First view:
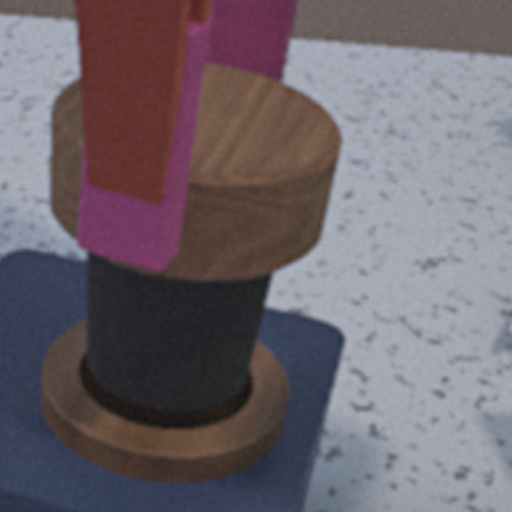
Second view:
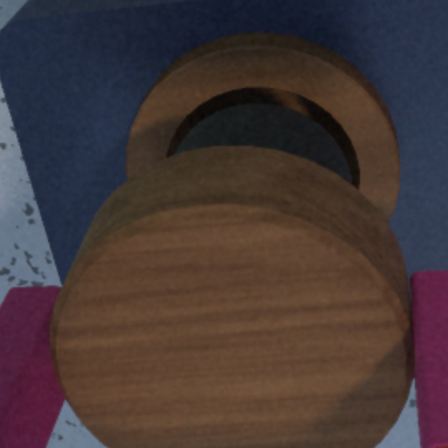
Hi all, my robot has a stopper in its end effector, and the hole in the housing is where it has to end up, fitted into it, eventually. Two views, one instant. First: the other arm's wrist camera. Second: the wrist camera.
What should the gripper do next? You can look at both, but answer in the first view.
It's lined up and straight, so guide it straight in.
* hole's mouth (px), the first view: (166, 374)
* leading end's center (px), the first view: (168, 360)
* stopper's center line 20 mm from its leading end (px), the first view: (181, 253)
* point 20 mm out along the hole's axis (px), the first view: (179, 269)
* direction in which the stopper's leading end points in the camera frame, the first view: [-0.09, 0.76, 0.64]
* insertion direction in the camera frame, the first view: [-0.09, 0.76, 0.64]
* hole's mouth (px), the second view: (262, 177)
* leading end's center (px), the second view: (260, 187)
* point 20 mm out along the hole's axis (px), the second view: (250, 248)
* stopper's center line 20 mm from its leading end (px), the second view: (248, 260)
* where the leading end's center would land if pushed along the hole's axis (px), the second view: (262, 178)
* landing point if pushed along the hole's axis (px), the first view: (166, 374)
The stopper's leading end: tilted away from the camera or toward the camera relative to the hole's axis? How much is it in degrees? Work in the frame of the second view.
0.1° away
